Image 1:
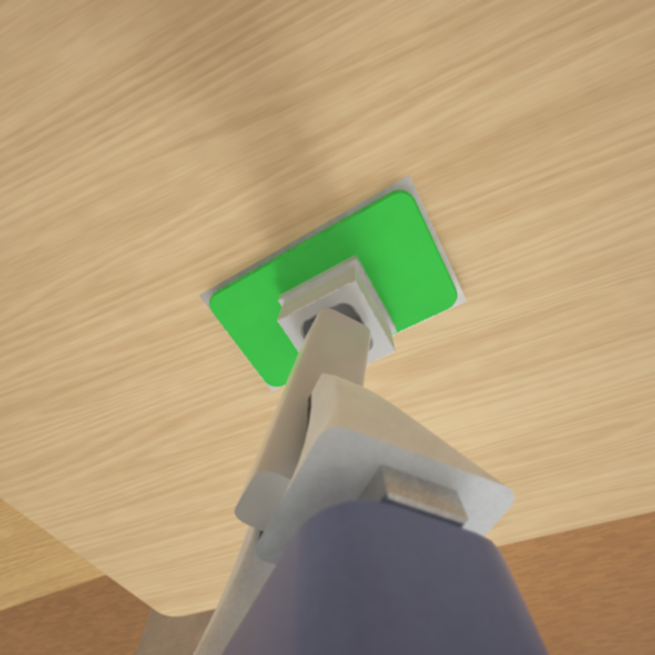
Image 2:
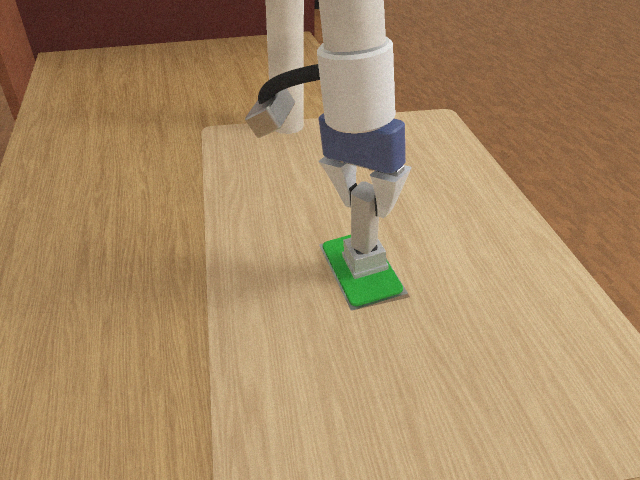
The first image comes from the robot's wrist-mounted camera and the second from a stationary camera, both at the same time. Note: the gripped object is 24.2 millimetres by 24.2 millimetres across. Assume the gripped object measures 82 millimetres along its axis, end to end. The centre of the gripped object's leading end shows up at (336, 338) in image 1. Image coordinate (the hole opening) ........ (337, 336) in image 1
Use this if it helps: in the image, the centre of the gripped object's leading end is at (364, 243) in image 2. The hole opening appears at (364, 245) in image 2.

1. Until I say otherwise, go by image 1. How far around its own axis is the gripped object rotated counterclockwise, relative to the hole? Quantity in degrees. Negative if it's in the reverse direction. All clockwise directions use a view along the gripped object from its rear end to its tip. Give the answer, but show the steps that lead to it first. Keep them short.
Across its tip, its midline runs from (311, 326) to (361, 351)
Matched to the hole, that would run from (322, 316) to (350, 360)
So it's rolled about 35° counterclockwise
So: 35

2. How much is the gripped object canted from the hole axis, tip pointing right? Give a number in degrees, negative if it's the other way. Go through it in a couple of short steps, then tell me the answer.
Tip at (336, 338)
20 mm back along its center line: (328, 366)
If it were straight, that would be at (335, 363)
The difference has a component of 6.3 px left
At about 2.62 px/mm, that's 6.3 / 2.62 = 2.4 mm
Its rear end leans asin(2.4 / 20) = 7° that way, so its tip points right
So: 7

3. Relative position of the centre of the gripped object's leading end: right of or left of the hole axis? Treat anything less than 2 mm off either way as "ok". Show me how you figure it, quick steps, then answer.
Tip at (336, 338), hole at (337, 336)
Gap along the axis ≈ 2.3 mm
Pushed straight in, it lands at (336, 336)
Its miss has a component of 0.1 px left
Scale that way ≈ 2.33 px/mm
Offset = 0.1 / 2.33 = 0.0 mm
So: ok

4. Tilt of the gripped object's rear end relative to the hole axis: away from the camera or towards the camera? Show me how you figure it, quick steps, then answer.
Tip at (336, 338)
20 mm back along its center line: (328, 366)
If it were straight, that would be at (335, 363)
The difference has a component of 3.4 px away from the camera
At about 2.23 px/mm, that's 3.4 / 2.23 = 1.5 mm
Its rear end leans asin(1.5 / 20) = 4° that way, so its tip points towards the camera
So: away
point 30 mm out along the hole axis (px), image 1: (334, 375)
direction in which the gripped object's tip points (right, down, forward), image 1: [0.17, -0.50, 0.85]
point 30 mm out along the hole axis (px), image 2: (363, 225)
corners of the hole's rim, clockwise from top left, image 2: (350, 241), (370, 235), (378, 249), (358, 255)
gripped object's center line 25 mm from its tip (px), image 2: (364, 229)
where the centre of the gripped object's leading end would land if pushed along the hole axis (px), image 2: (364, 245)
